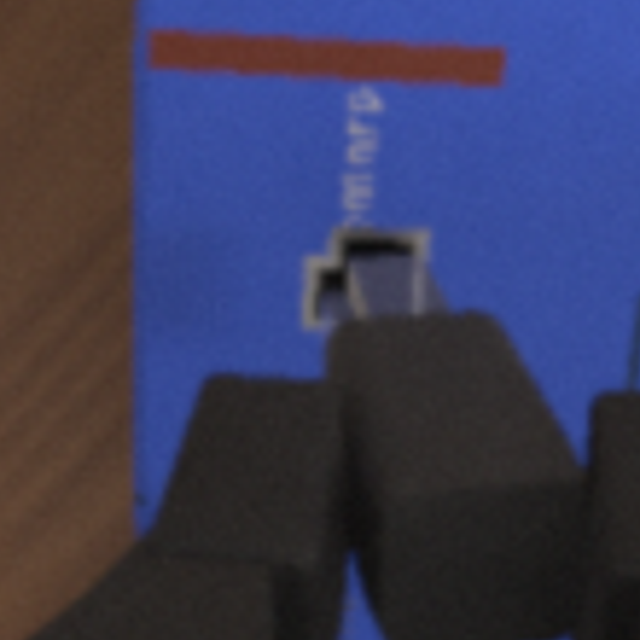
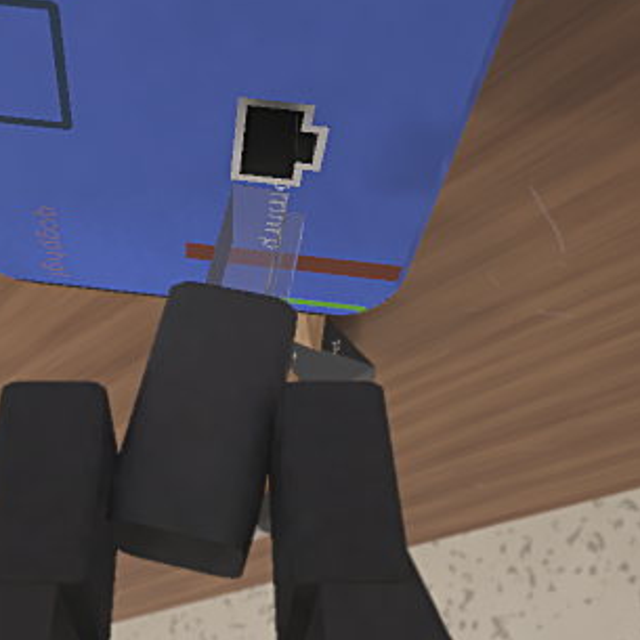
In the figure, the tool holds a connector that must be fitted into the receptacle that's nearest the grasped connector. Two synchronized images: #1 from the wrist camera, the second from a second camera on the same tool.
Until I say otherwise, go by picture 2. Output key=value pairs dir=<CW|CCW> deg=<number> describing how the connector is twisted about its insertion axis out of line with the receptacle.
dir=CCW deg=3
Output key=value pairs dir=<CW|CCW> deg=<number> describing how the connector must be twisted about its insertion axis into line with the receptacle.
dir=CW deg=3
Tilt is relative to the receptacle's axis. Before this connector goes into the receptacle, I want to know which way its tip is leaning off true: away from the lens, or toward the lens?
Toward the lens
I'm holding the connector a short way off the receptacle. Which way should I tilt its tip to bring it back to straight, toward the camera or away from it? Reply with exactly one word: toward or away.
away
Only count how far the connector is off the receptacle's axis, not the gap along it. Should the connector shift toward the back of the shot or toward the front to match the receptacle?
Toward the front
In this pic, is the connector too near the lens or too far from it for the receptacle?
Too far
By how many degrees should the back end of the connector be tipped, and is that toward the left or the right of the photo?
7°, toward the right.
